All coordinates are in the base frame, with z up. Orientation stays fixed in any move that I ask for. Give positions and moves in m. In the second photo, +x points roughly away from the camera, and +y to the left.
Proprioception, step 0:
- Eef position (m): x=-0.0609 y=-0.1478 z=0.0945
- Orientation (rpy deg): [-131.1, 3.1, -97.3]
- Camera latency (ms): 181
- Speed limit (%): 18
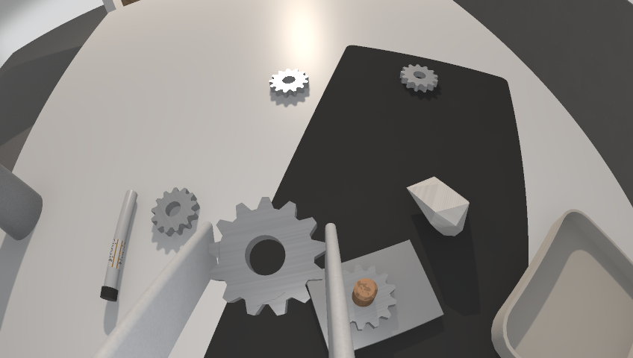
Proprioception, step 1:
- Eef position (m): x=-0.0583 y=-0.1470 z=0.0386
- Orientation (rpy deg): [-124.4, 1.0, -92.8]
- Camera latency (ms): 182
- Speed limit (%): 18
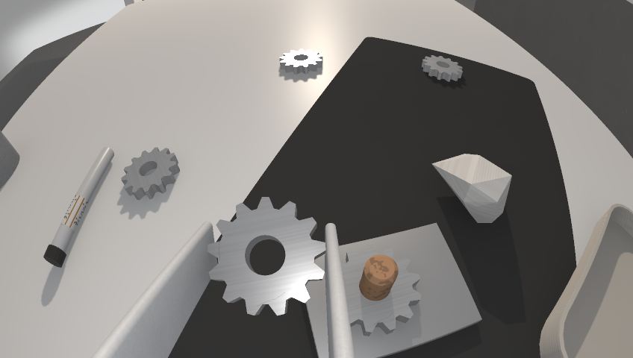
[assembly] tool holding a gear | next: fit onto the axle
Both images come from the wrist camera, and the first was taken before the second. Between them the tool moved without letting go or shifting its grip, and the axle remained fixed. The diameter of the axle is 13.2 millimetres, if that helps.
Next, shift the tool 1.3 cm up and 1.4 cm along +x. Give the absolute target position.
x=-0.0443 y=-0.1470 z=0.0516
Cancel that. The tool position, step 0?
x=-0.0609 y=-0.1478 z=0.0945
